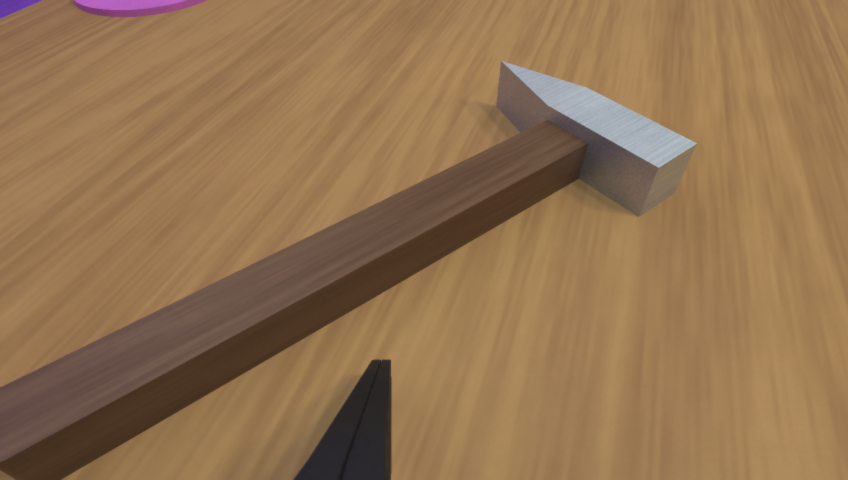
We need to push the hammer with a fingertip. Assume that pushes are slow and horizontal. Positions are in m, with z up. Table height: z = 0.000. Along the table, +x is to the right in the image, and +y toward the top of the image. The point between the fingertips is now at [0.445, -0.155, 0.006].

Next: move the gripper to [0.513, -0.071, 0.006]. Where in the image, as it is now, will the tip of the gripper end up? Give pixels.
[580, 163]

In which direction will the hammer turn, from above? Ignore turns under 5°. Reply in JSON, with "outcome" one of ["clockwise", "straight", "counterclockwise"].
{"outcome": "straight"}
